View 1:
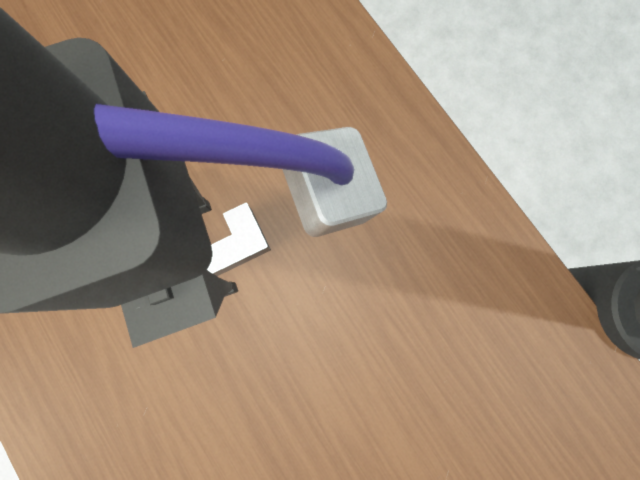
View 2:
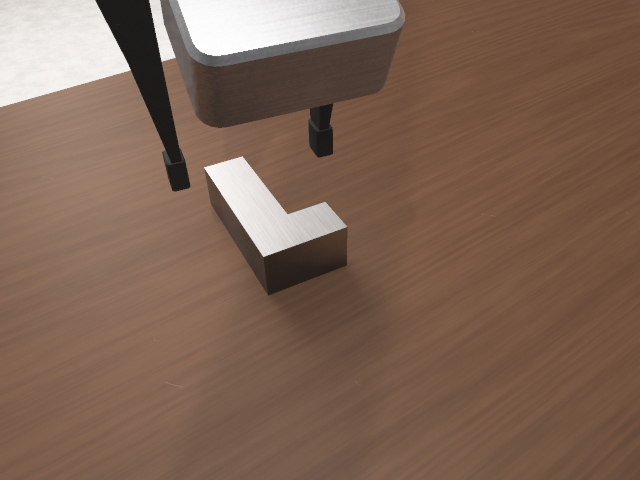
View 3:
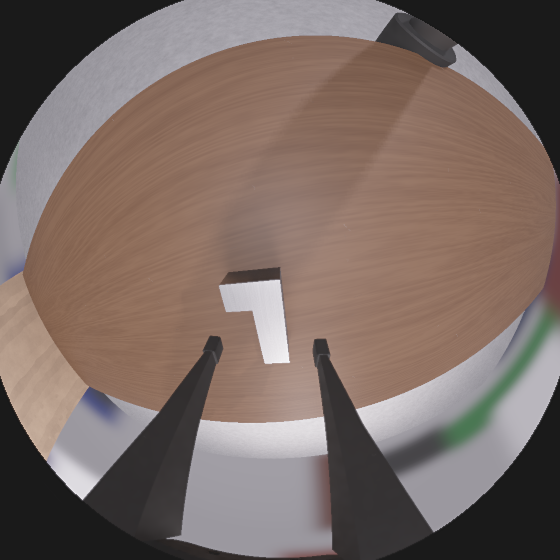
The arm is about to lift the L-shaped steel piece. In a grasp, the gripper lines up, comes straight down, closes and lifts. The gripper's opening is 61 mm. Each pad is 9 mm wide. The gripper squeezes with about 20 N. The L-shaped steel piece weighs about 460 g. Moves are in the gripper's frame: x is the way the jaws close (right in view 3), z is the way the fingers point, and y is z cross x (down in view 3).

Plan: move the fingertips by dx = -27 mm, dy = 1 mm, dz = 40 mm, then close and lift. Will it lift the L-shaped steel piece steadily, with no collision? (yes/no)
no
